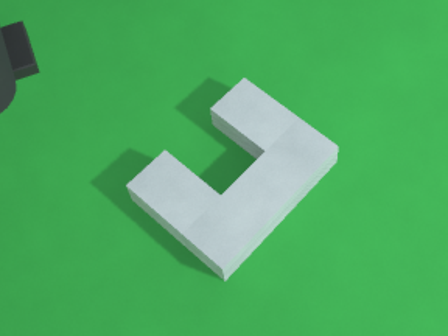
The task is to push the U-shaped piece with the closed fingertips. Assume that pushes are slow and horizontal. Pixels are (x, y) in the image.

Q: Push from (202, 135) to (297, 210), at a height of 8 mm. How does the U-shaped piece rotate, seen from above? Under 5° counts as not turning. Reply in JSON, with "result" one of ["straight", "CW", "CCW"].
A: {"result": "CW"}
